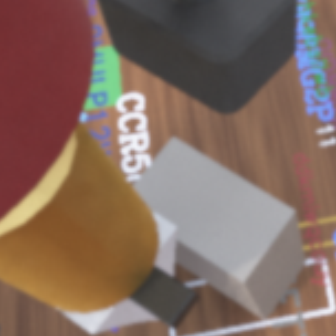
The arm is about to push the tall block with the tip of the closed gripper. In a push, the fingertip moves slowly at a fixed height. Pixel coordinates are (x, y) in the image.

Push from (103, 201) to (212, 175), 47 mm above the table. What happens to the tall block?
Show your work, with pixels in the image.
In the image, it goes mostly right.
The center of mass is at (223, 235). Projected to the push's height, it's at (216, 223).
The push's line passes above the center of mass.
Pushing right, above the center of mass, turns it clockwise.
Answer: It slides, and turns clockwise by about 25° (seen from above).
